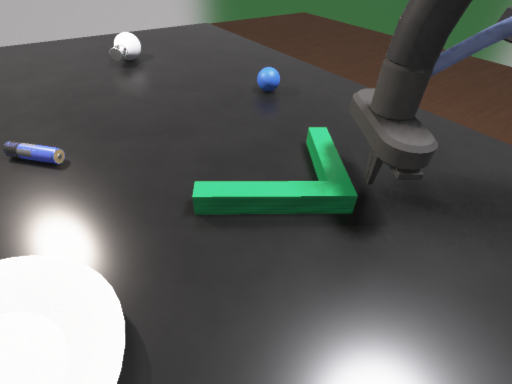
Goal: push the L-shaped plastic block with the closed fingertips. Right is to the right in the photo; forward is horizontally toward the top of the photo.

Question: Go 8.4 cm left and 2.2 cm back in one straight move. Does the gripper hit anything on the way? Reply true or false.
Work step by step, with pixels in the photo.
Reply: Path of the gripper's tip: (368, 181) to (295, 192)
Height above the table: 0.9 cm to 0.9 cm
After 2.5 cm, a finger hits the L-shaped plastic block at (345, 170).
Answer: true
